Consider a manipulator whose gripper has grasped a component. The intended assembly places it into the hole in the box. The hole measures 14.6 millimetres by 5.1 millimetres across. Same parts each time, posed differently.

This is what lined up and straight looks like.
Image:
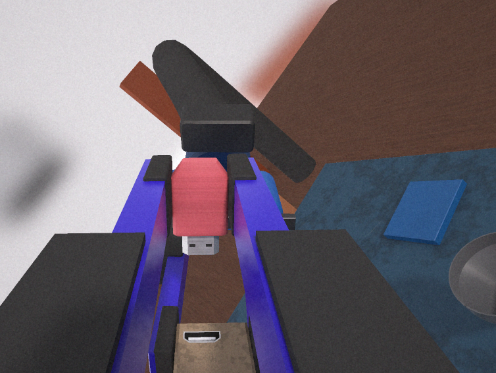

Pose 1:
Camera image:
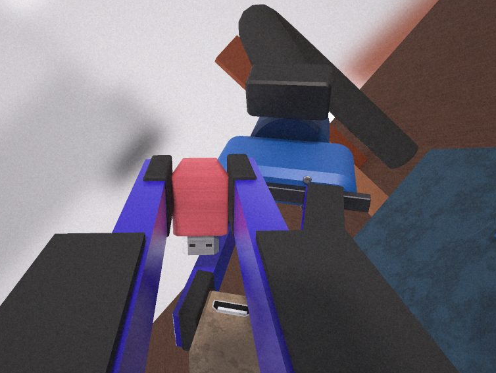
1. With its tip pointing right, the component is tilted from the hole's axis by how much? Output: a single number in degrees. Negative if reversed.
0
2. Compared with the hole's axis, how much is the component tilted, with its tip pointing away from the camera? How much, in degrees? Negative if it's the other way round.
-3
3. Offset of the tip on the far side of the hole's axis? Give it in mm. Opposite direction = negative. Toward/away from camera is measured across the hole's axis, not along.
8.5

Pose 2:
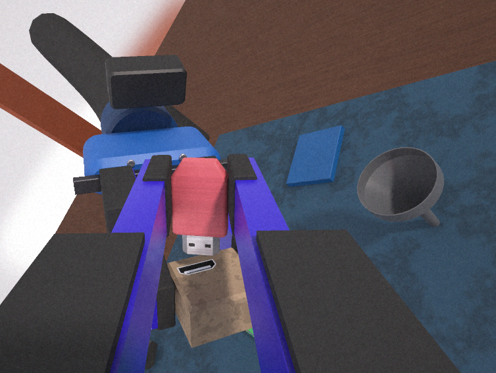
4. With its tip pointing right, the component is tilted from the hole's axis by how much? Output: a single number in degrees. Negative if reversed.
-1
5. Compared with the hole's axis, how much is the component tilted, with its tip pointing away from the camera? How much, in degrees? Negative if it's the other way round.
-1
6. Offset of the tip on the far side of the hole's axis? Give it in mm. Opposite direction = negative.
-3.1

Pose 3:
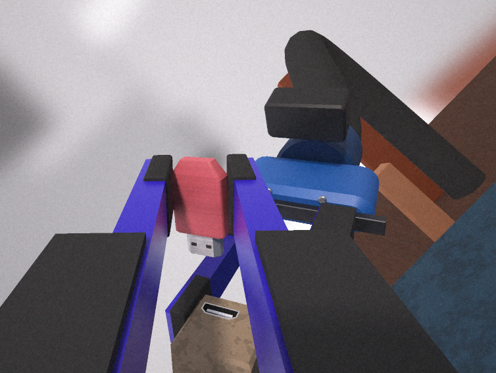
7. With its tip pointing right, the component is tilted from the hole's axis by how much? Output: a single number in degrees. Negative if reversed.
2
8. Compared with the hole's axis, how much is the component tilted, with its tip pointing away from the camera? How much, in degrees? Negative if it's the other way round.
-1
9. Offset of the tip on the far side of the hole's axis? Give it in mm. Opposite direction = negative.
-2.0

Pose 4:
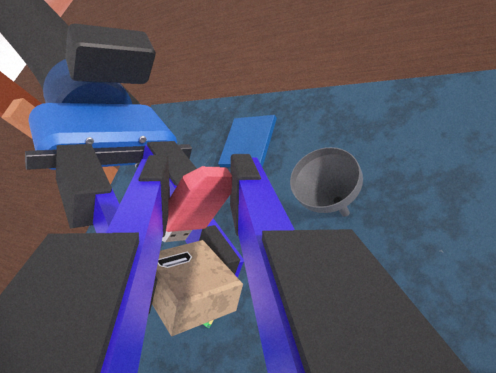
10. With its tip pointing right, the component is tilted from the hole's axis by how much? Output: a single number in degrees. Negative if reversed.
-18
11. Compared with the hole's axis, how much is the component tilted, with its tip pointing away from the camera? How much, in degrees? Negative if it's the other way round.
11
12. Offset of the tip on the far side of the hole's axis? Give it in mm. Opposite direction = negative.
-1.6

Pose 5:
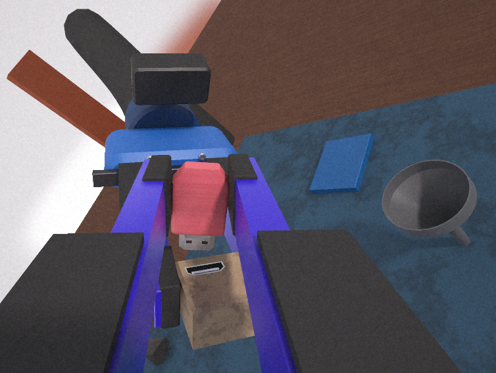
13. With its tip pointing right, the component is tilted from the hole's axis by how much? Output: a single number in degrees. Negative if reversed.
-3
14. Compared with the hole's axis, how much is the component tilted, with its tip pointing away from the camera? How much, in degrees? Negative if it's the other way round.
10
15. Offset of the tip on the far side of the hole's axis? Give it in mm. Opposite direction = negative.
4.1

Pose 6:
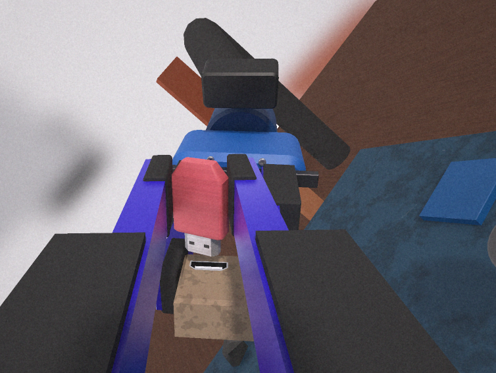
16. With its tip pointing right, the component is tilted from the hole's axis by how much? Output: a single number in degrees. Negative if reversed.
1
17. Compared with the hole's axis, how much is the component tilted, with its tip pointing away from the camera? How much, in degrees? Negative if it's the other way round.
3
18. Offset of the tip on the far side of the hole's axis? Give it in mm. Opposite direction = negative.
-4.6

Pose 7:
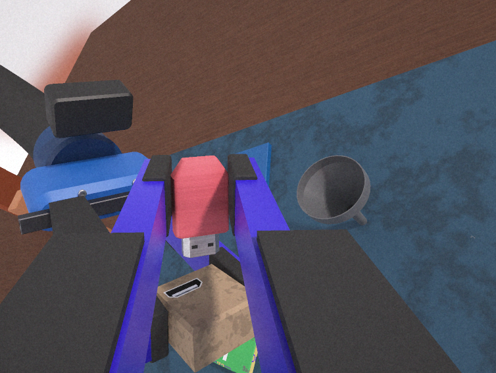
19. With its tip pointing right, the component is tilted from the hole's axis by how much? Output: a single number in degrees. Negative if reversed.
-2
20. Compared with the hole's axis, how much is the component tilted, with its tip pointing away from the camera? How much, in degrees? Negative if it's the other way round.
-1
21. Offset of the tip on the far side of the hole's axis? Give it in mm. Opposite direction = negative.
0.3
